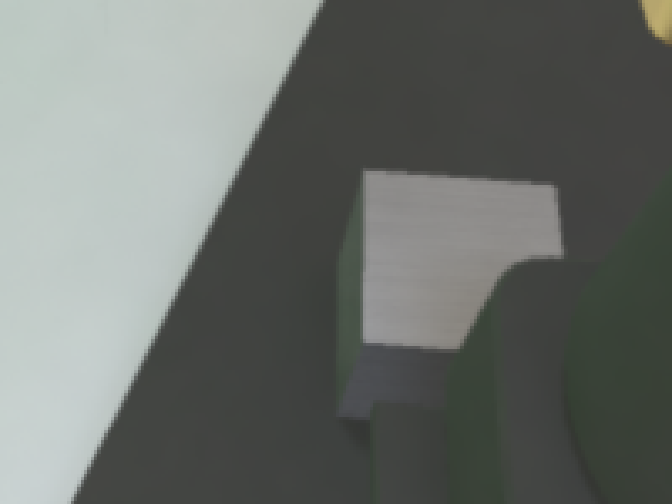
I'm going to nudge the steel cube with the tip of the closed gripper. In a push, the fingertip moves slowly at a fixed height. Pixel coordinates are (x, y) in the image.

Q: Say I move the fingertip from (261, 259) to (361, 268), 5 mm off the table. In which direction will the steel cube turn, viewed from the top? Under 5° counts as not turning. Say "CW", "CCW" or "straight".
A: CW
